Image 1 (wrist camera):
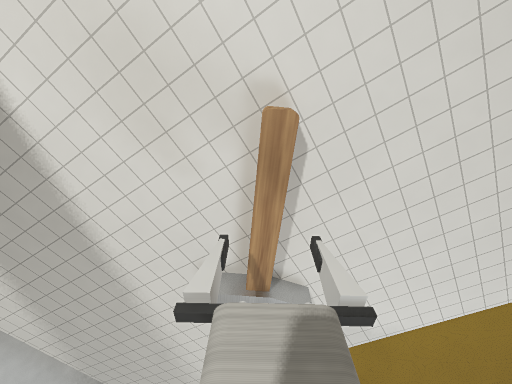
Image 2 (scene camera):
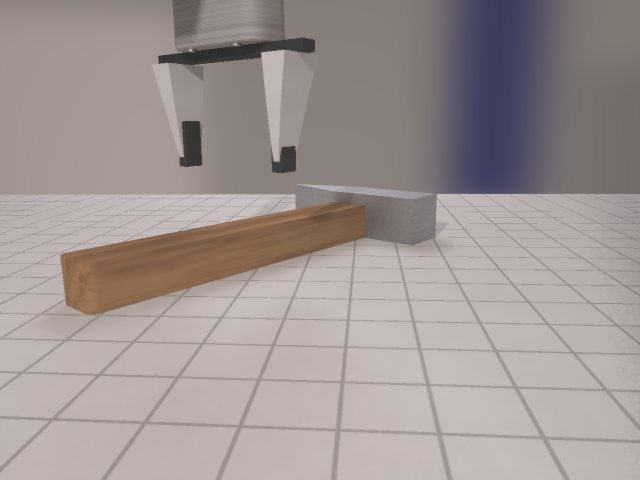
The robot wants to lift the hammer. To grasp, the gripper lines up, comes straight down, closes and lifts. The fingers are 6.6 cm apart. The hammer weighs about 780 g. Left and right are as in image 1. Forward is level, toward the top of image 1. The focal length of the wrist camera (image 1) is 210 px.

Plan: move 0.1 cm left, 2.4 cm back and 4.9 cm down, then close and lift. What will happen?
It swings in the fingers, since they grip too far from its center of mass.

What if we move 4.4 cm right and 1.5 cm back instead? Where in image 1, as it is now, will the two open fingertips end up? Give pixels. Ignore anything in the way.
(282, 254) and (361, 256)

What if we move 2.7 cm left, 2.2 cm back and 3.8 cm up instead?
(184, 300) and (278, 302)
